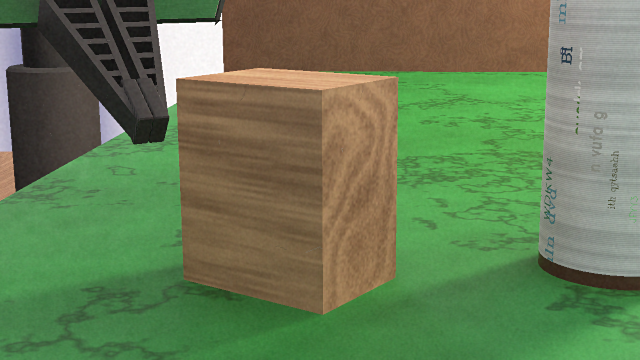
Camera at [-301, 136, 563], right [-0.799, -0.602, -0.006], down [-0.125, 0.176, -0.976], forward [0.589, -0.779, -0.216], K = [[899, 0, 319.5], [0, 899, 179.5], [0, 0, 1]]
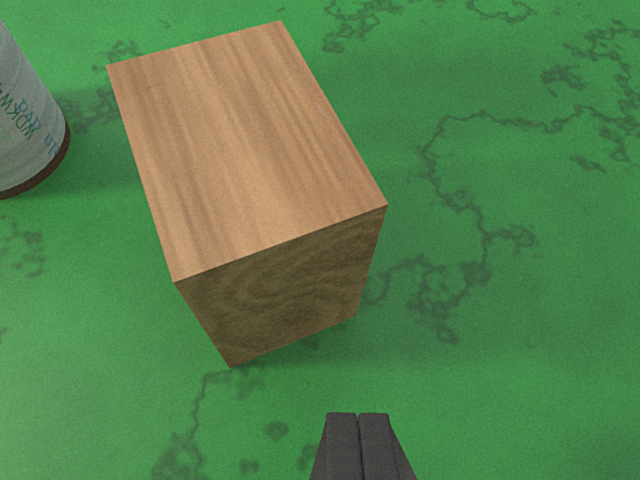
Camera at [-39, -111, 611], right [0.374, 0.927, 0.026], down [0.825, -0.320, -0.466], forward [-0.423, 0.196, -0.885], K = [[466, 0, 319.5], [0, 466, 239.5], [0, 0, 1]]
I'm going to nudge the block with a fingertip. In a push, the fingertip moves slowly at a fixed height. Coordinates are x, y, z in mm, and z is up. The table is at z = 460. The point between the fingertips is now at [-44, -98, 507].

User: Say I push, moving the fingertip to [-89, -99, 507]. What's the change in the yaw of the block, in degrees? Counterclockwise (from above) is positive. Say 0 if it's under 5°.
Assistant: 0

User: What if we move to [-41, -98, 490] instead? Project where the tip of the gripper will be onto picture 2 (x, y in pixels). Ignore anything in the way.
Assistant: [353, 451]

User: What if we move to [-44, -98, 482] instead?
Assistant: [346, 444]

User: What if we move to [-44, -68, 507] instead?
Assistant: [480, 379]

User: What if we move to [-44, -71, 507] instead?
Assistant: [465, 386]

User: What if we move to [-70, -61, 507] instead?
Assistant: [449, 267]
